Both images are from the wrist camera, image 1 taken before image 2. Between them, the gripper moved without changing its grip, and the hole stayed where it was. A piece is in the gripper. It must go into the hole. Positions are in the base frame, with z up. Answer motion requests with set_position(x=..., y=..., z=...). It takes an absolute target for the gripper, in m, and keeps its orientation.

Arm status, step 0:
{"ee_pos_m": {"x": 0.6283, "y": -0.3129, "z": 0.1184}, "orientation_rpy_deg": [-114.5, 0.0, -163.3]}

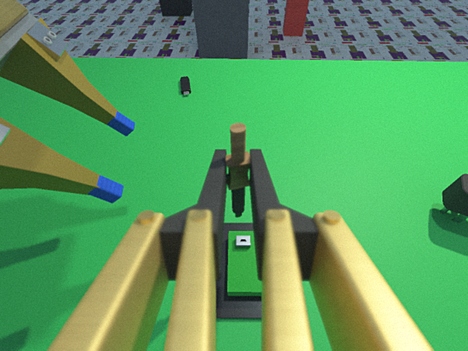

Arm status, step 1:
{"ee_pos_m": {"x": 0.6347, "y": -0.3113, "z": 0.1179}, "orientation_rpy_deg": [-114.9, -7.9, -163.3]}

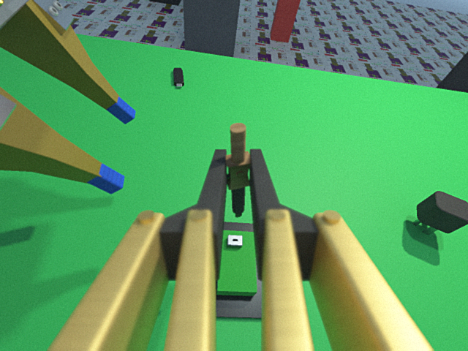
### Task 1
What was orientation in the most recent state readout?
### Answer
[-114.9, -7.9, -163.3]

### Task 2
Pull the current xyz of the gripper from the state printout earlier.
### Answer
{"x": 0.6347, "y": -0.3113, "z": 0.1179}

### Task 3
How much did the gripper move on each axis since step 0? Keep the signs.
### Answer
{"x": 0.0064, "y": 0.0016, "z": -0.0005}
